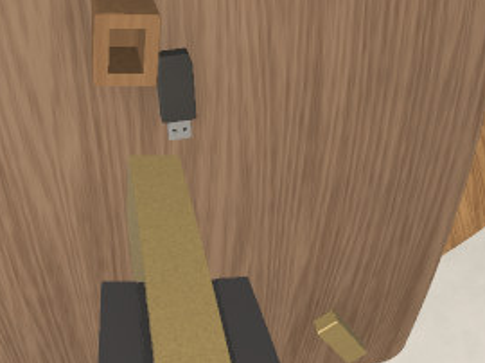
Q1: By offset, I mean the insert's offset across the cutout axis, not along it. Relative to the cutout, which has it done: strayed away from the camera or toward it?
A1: away

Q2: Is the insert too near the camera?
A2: No

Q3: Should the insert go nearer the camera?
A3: Yes
